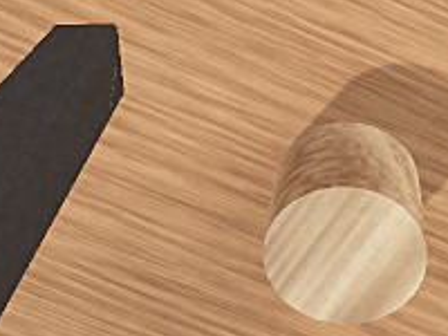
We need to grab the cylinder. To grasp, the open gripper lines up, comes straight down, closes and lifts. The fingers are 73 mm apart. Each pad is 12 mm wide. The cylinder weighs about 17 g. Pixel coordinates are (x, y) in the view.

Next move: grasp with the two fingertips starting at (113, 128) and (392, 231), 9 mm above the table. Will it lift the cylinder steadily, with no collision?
No.
